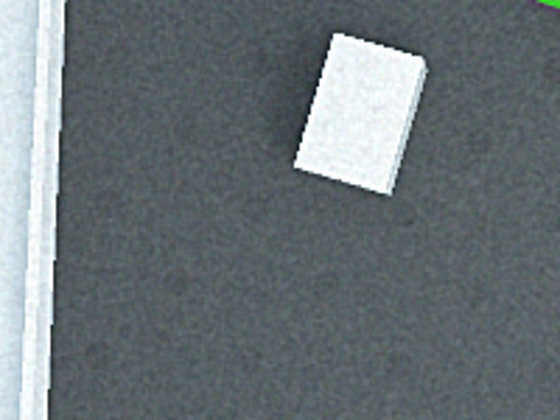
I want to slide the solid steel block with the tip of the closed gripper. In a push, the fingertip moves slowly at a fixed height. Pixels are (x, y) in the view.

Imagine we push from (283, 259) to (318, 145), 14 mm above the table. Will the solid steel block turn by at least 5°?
Yes

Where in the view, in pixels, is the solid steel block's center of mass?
(363, 116)

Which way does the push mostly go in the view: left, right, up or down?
up
